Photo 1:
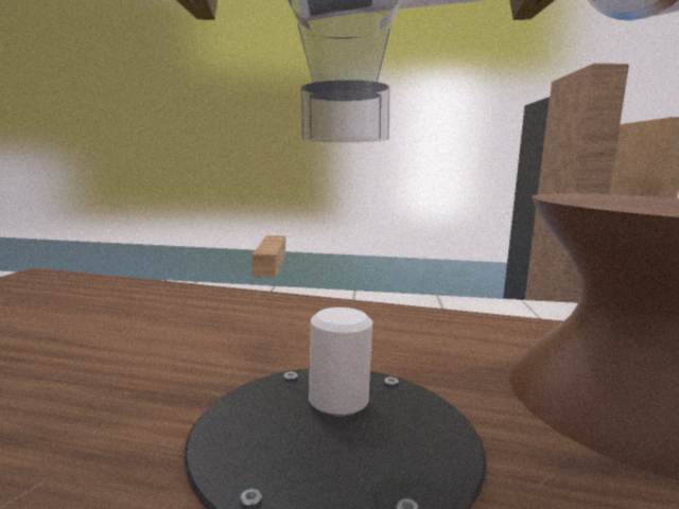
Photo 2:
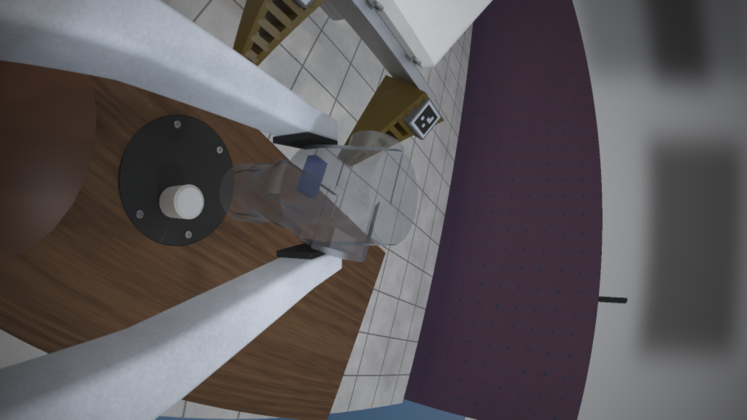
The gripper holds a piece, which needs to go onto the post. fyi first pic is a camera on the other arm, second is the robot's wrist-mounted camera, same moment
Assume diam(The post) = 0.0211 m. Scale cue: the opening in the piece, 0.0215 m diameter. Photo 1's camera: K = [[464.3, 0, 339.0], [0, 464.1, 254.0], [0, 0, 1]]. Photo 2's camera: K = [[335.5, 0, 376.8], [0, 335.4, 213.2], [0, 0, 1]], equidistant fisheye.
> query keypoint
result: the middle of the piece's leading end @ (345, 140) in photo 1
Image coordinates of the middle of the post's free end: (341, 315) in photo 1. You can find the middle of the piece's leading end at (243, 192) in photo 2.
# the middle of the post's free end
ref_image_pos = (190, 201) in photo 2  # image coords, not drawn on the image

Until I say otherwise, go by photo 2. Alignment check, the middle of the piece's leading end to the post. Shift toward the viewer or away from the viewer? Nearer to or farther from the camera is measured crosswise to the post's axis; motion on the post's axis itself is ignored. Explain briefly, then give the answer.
Photo 2: leading end at (243, 192), post at (190, 201)
Photo 1: leading end at (345, 140), post at (341, 315)
Let g be the gap along the axis, d the offset away from photo 2's camera, and s the offset downward in photo 2
s ≈ -4.0 mm
In photo 2 it looks 25.4 mm out along the axis: 0.4 g + 0.92 d + 0.02 s = 25.4
In photo 1 it looks 52.9 mm out along the axis: 0.94 g - 0.13 d + 0.31 s = 52.9
Solving: g = 57.9 mm, d = 2.5 mm
So: toward
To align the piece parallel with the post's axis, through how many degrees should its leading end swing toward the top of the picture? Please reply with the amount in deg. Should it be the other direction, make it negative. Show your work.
Leading end at (243, 192)
50 mm back along its center line: (319, 194)
If it were straight, that would be at (316, 189)
The difference has a component of 5.0 px toward the bottom of the picture
At about 2.72 px/mm, that's 5.0 / 2.72 = 1.8 mm
Its tail end leans asin(1.8 / 50) = 2° that way, so its leading end points toward the top of the picture
So: -2
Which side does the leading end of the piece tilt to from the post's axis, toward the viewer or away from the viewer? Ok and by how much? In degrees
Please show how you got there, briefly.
Leading end at (243, 192)
50 mm back along its center line: (319, 194)
If it were straight, that would be at (316, 189)
The difference has a component of 2.9 px away from the viewer
At about 1.9 px/mm, that's 2.9 / 1.9 = 1.5 mm
Its tail end leans asin(1.5 / 50) = 2° that way, so its leading end points toward the viewer
So: toward, 2 degrees
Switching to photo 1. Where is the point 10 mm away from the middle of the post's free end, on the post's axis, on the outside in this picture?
(342, 287)
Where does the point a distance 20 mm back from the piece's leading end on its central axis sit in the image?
(345, 71)
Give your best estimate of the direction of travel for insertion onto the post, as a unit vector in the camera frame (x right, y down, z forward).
[-0.03, 0.98, 0.21]
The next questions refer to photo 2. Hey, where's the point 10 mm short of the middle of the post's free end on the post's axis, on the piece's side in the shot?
(197, 201)
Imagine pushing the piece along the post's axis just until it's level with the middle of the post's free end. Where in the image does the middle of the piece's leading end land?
(193, 195)
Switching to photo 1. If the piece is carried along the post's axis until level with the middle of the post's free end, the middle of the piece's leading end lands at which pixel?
(339, 320)
